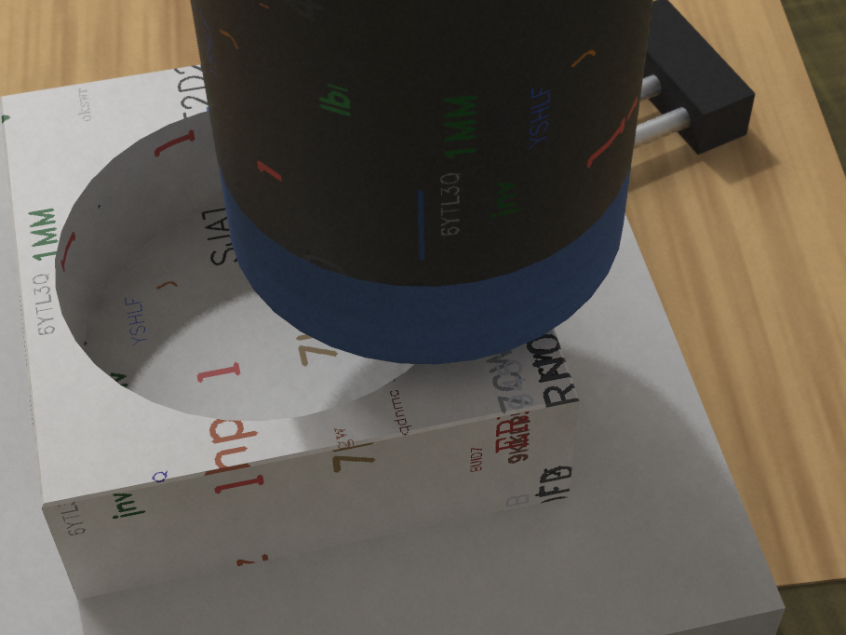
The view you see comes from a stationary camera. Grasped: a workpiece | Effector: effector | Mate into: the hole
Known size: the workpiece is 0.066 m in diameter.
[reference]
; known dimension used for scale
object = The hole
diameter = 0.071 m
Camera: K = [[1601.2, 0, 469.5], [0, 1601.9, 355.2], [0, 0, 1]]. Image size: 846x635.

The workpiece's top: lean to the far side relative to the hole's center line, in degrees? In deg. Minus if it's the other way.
0

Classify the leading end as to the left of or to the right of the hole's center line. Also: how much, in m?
right, 0.0276 m
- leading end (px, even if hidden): [426, 214]
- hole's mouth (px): [265, 249]
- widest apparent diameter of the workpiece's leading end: 367 px
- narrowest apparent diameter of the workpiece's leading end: 274 px
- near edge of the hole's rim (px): [272, 419]
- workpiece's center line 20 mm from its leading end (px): [425, 129]
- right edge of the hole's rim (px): [472, 233]
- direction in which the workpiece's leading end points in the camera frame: [-0.01, 0.60, 0.80]
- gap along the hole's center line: 0.0063 m
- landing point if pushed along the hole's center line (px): [427, 238]
